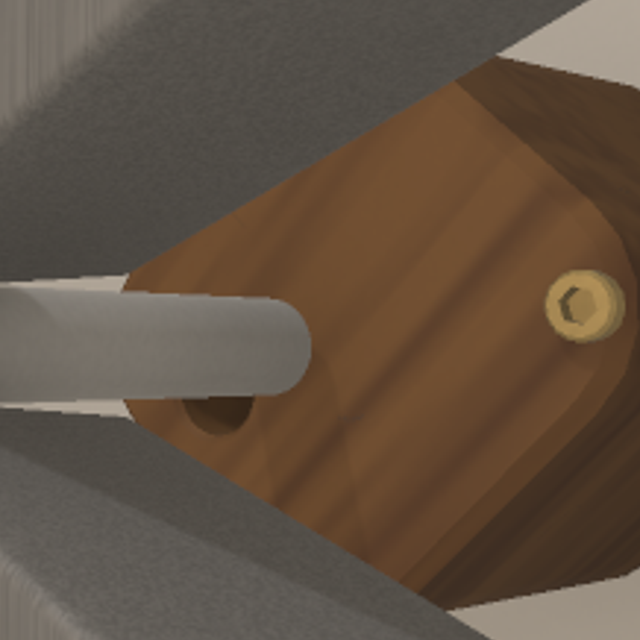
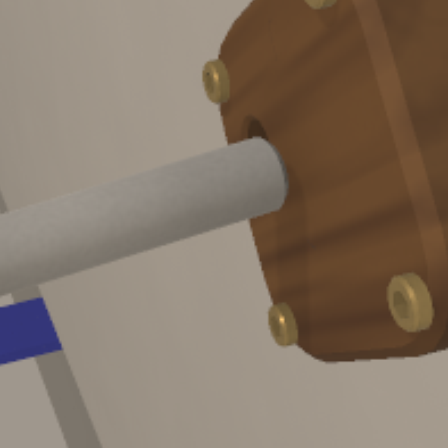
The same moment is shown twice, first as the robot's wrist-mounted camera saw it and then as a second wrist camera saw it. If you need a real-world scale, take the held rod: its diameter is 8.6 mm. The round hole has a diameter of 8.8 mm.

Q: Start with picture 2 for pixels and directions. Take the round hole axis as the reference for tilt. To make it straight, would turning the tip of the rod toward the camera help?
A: Yes

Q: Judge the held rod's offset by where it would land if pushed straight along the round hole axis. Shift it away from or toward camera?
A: Away

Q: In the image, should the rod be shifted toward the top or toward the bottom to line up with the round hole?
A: Toward the top

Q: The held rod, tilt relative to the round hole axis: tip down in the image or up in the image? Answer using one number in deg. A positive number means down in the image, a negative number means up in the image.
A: -3

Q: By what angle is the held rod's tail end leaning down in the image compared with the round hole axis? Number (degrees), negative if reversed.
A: 3
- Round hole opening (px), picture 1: (212, 389)
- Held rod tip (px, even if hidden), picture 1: (273, 346)
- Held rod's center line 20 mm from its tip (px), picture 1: (135, 345)
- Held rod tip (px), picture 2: (272, 171)
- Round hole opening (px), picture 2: (257, 155)
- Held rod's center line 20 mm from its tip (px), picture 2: (108, 222)
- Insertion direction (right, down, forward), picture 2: [0.97, -0.24, 0.05]
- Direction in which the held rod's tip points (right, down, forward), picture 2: [0.95, -0.30, 0.12]
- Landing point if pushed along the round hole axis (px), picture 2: (289, 167)
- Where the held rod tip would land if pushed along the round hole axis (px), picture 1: (287, 346)

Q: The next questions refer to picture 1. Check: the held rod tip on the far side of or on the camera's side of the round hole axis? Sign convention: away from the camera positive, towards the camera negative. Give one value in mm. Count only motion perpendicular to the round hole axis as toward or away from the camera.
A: -9

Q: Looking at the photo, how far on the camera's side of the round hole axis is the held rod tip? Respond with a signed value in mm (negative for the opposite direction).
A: 9
